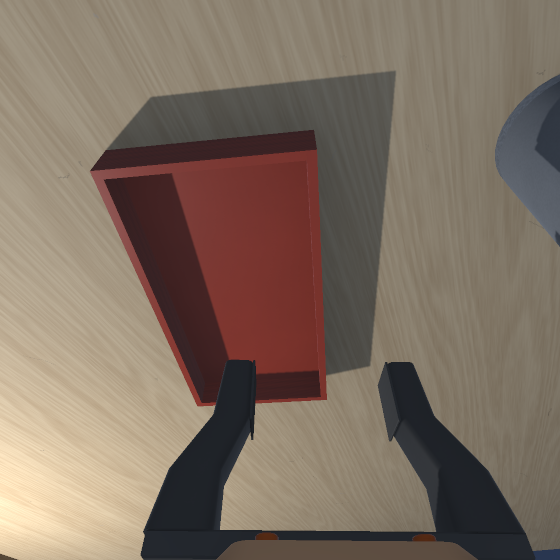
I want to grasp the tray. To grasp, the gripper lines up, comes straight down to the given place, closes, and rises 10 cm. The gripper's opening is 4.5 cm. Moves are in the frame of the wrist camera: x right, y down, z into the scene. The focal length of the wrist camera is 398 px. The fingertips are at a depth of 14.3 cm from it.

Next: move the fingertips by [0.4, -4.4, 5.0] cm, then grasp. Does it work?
Yes.

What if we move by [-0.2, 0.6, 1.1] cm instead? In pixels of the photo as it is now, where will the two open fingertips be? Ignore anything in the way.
[252, 380] and [367, 382]

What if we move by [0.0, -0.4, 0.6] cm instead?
[256, 358] and [377, 359]

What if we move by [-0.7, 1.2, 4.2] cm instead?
[246, 377] and [343, 379]

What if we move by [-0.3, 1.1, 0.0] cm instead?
[246, 403] and [371, 405]

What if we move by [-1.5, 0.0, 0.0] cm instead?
[214, 372] and [339, 373]

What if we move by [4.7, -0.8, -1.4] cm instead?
[399, 356] and [537, 358]

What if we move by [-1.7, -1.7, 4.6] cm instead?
[225, 313] and [320, 314]

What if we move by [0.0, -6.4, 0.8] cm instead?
[257, 198] and [375, 200]
